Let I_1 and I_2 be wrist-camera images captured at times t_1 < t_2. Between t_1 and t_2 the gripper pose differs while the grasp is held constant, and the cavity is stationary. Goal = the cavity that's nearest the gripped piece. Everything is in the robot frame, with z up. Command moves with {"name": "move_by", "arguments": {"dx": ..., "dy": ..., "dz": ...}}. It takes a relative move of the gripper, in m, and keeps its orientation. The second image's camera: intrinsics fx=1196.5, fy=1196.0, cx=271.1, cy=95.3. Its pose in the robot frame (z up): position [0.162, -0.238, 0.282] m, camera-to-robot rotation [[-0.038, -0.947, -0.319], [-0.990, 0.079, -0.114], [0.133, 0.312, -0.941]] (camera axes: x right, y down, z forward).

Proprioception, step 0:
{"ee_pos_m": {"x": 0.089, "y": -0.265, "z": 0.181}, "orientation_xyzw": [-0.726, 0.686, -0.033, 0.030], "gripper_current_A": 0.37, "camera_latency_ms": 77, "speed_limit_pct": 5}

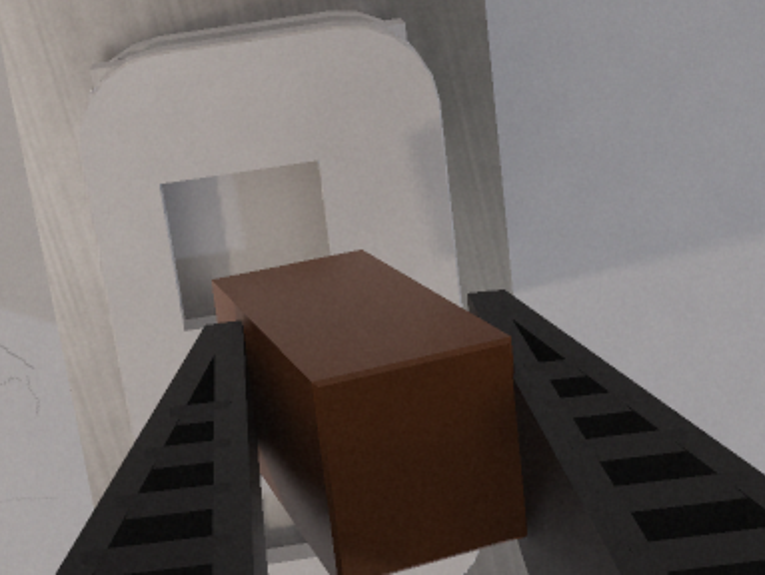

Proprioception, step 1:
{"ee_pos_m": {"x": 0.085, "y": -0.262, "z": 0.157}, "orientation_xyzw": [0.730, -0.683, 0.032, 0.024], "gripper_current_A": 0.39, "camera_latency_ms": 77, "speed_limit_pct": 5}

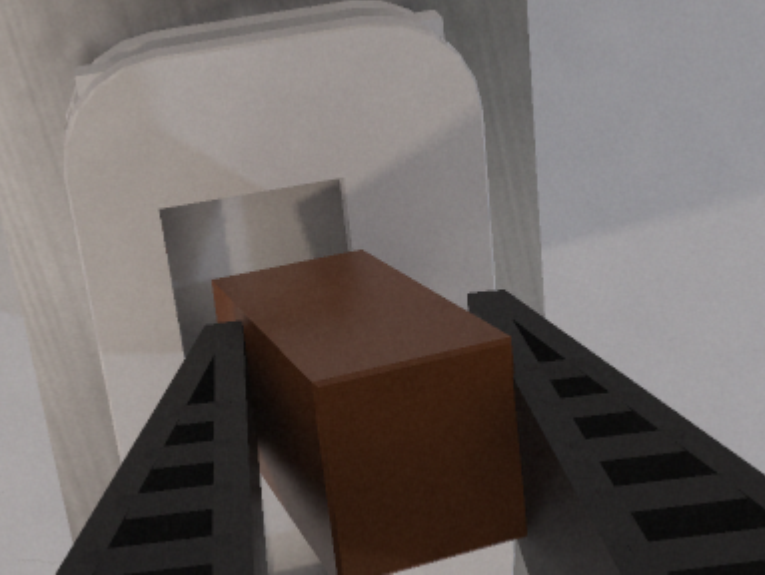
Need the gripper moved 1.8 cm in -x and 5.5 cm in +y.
{"name": "move_by", "arguments": {"dx": -0.018, "dy": 0.055, "dz": 0.000}}

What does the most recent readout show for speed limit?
5%

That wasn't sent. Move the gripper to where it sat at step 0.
{"name": "move_by", "arguments": {"dx": 0.004, "dy": -0.003, "dz": 0.024}}
